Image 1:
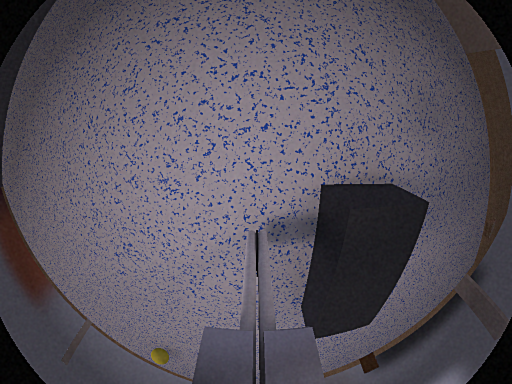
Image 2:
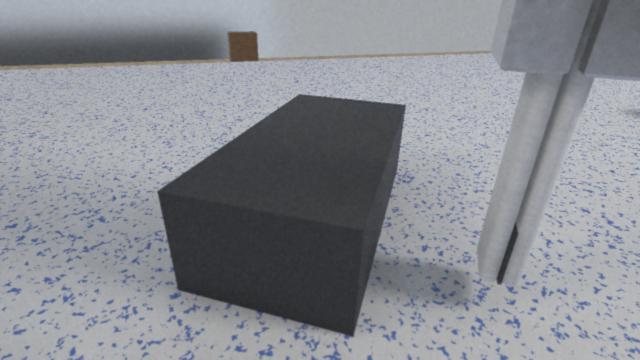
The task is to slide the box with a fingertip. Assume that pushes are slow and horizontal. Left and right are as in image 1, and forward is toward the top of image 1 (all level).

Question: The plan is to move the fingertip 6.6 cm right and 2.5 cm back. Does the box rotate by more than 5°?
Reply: No

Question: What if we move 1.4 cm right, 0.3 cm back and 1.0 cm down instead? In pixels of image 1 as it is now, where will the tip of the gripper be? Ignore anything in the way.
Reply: (274, 239)
